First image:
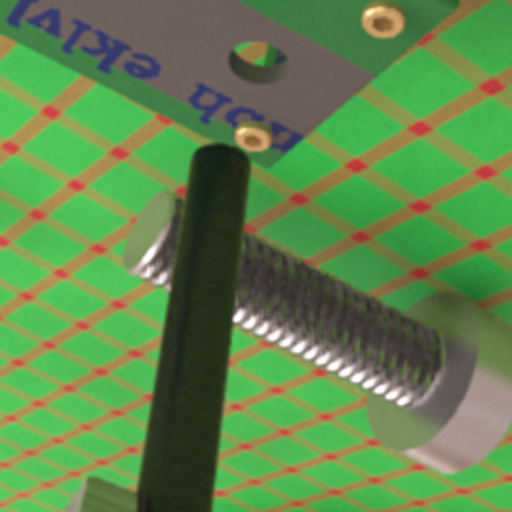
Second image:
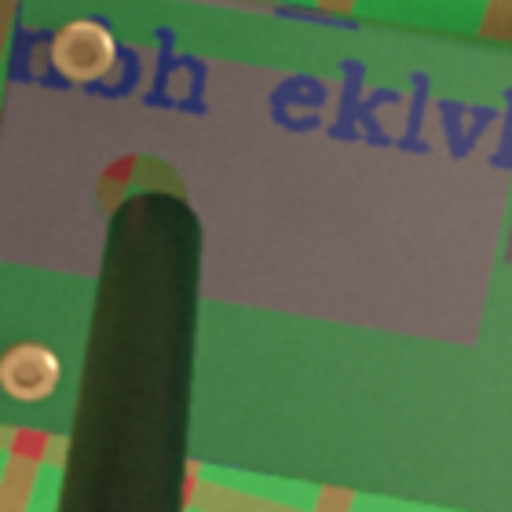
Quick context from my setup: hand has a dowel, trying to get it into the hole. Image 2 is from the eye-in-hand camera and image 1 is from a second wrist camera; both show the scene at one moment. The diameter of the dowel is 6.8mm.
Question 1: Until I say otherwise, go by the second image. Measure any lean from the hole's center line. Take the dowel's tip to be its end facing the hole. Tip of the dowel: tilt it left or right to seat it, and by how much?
Left by 2°

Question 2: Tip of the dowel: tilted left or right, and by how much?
Right by 2°

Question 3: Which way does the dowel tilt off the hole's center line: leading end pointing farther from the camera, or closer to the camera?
Closer

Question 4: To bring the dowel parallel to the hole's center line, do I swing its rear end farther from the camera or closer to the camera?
Closer

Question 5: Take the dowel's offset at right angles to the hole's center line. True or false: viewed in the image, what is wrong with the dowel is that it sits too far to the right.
True

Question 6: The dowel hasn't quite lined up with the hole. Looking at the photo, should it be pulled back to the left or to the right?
It should be pulled back to the left.

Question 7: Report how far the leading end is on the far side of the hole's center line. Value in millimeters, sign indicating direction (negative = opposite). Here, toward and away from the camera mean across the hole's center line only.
-3

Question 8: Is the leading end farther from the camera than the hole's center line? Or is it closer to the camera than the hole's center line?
Closer
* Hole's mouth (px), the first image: (258, 63)
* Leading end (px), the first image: (221, 160)
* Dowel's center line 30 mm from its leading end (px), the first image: (187, 406)
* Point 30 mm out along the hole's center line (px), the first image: (217, 281)
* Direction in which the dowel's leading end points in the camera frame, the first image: [0.15, -0.71, 0.69]
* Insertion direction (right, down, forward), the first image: [0.20, -0.74, 0.64]
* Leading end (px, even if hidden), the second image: (155, 233)
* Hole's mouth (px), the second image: (140, 198)
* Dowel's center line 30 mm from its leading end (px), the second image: (124, 472)
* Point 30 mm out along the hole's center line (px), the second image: (127, 375)
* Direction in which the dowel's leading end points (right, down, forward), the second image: [0.10, -0.23, 0.97]
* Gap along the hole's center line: 13 mm
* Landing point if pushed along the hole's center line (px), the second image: (158, 166)
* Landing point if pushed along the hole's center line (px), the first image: (239, 72)
